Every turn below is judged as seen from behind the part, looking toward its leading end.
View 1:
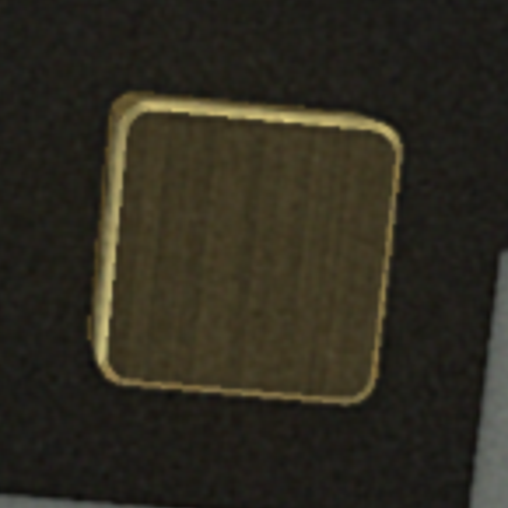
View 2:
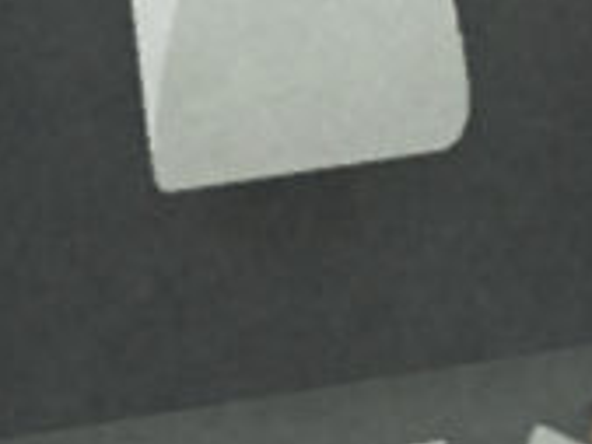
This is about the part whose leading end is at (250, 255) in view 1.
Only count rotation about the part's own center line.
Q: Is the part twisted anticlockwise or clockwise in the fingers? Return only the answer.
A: Anticlockwise
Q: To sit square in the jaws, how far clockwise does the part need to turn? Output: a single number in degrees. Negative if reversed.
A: +12
